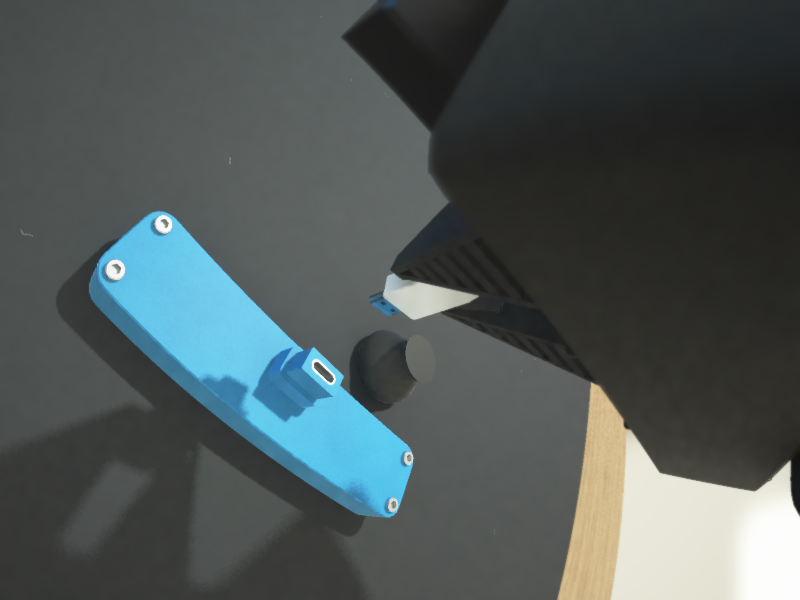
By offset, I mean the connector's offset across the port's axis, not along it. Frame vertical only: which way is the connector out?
Toward the top

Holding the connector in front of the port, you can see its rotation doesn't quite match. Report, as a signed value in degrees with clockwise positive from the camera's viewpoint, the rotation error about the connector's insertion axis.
-15 degrees

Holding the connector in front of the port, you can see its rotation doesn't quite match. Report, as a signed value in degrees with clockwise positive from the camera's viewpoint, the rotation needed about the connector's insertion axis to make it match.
+15 degrees

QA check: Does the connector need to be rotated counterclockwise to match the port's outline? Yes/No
No

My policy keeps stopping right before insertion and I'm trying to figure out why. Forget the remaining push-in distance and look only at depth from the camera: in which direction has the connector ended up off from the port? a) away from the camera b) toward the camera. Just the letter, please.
a

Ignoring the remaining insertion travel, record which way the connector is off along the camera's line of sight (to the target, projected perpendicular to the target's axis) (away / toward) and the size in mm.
Away, 4.3 mm

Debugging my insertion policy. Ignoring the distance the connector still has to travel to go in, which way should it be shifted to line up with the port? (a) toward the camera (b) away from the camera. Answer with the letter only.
a
